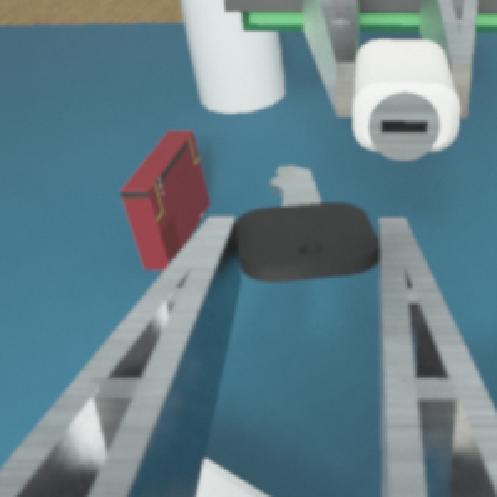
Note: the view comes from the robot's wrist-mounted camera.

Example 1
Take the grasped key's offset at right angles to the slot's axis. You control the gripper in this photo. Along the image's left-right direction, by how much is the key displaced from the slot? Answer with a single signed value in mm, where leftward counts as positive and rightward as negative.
+23.5 mm
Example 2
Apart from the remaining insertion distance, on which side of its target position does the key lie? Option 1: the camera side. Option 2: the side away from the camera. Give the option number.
2
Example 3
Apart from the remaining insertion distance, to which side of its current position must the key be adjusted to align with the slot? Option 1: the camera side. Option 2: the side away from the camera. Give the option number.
1
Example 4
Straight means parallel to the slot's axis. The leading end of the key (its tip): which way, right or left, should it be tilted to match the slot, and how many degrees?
Right, 11°
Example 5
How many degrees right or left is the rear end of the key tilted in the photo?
11° right.
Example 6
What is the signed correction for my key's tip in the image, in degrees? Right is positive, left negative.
11°
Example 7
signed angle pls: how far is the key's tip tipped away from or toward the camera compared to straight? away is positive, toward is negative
+4°
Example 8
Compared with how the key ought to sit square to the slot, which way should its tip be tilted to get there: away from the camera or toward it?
Toward it
